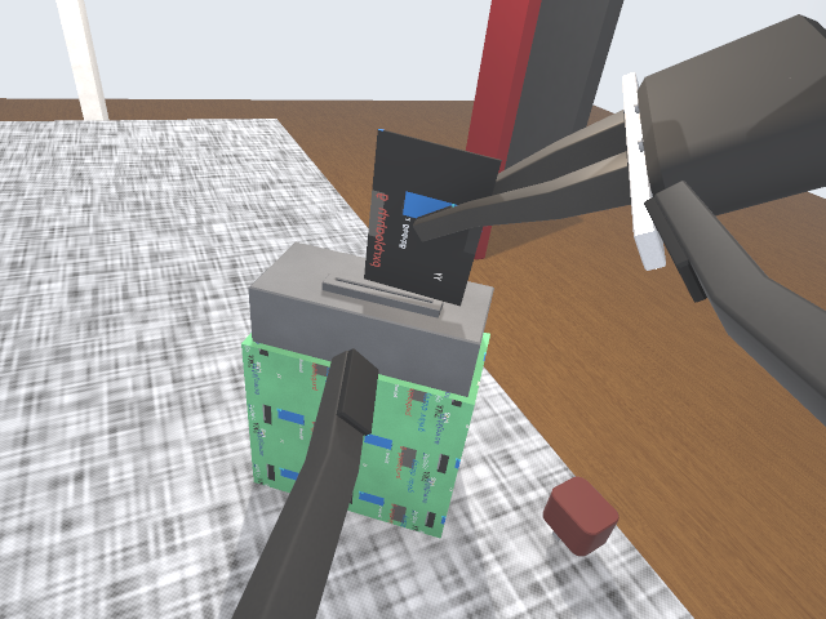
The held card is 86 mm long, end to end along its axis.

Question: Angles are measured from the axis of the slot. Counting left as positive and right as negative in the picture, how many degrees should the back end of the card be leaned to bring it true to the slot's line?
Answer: 2°

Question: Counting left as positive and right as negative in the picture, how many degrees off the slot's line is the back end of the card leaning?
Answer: -2°

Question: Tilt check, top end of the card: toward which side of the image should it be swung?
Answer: Left

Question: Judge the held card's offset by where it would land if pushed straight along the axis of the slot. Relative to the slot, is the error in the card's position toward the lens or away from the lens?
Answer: Toward the lens

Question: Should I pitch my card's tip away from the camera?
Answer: No.

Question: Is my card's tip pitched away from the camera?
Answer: Yes.

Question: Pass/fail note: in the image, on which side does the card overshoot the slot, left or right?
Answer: Right

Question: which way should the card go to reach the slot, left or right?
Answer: left

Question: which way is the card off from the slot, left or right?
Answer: right
